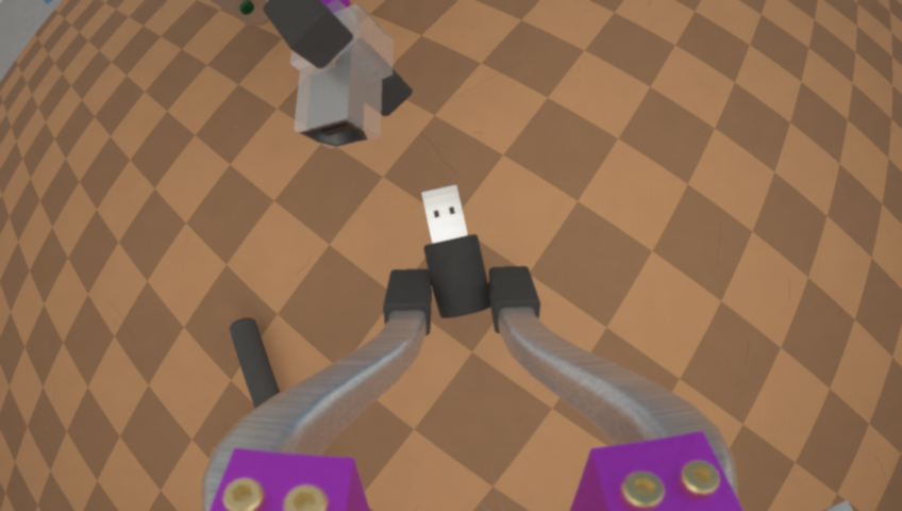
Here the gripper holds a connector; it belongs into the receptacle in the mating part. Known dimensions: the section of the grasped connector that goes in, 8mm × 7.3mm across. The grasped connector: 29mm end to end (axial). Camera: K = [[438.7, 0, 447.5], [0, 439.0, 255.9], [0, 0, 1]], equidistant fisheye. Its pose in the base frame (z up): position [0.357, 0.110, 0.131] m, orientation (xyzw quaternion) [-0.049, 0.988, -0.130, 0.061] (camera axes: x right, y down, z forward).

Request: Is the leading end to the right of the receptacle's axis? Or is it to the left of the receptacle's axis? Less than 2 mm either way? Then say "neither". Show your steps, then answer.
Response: Leading end at [438, 189], receptacle at [337, 134]
Gap along the axis ≈ 3.9 mm
Pushed straight in, it lands at [438, 173]
Its miss has a component of 100.1 px to the right
Scale that way ≈ 4.81 px/mm
Offset = 100.1 / 4.81 = 20.8 mm
Answer: right
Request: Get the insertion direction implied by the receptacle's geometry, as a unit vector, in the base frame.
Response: [0.12, -0.98, 0.15]
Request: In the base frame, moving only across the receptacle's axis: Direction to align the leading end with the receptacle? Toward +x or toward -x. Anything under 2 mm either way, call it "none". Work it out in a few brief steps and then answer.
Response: Move to the right ≈ -20.8 mm, along [-0.96, -0.15, -0.22]
Move away from the viewer ≈ -23.8 mm, along [0.24, -0.12, -0.96]
x: -20.8 × -0.96 + -23.8 × 0.24 = 14.3 mm
Answer: +x
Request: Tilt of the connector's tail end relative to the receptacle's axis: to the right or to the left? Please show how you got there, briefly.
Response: Leading end at [438, 189]
20 mm back along its center line: [457, 273]
If it were straight, that would be at [440, 275]
The difference has a component of 18.1 px to the right
At about 4.32 px/mm, that's 18.1 / 4.32 = 4.2 mm
Its tail end leans asin(4.2 / 20) = 12° that way, so its leading end points to the left
Answer: right
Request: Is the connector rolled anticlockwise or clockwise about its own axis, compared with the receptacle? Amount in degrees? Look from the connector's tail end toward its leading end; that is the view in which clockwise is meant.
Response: clockwise, 21 degrees
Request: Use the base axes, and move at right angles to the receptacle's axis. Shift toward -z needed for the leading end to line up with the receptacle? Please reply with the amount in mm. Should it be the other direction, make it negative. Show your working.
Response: Move to the right ≈ -20.8 mm, along [-0.96, -0.15, -0.22]
Move away from the viewer ≈ -23.8 mm, along [0.24, -0.12, -0.96]
z: -20.8 × -0.22 + -23.8 × -0.96 = 27.4 mm
Answer: -27.4
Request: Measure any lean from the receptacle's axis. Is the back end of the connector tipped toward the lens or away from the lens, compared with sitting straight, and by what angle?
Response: Away from the lens, 8°
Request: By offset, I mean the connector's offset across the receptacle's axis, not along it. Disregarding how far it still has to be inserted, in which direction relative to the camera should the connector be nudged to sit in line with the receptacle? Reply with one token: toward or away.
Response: toward
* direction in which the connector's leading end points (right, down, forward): [-0.22, -0.97, -0.05]
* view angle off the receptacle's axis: 68 degrees
